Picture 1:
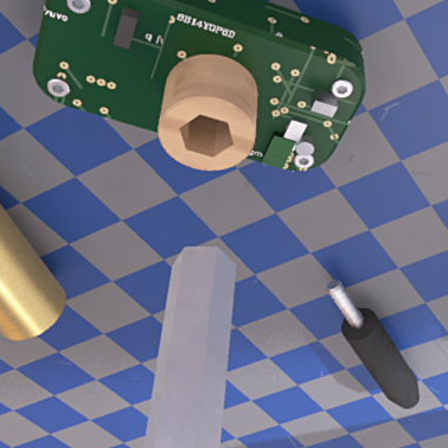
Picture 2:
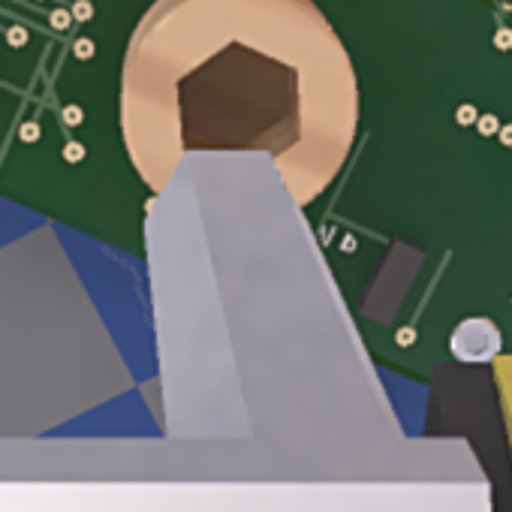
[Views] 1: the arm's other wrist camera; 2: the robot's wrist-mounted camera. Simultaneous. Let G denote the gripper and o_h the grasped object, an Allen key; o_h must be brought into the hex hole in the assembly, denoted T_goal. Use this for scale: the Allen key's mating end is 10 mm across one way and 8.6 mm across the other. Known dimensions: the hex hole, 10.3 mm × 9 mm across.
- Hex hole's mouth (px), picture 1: (206, 136)
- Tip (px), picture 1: (204, 262)
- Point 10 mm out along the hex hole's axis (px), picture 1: (202, 173)
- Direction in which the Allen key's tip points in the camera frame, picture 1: [0.00, -0.73, 0.68]
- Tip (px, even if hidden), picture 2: (225, 220)
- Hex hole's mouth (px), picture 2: (239, 110)
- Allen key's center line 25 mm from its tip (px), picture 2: (253, 321)
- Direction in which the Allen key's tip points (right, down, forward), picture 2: [0.00, -0.35, 0.94]
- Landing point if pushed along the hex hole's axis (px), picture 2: (208, 129)
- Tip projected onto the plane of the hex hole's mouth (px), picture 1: (218, 129)

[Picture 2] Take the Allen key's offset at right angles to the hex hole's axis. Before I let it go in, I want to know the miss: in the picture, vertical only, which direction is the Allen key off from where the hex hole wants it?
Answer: Down

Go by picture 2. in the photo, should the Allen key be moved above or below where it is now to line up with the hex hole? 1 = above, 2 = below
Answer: 1

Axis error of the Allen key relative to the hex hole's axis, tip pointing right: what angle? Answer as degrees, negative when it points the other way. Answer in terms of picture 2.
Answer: -1

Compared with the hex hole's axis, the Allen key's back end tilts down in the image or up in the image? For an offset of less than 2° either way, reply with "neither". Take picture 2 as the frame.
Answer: neither

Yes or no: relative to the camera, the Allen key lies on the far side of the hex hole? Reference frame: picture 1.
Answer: No

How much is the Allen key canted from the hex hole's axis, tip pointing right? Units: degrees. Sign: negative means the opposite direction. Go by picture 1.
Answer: 1
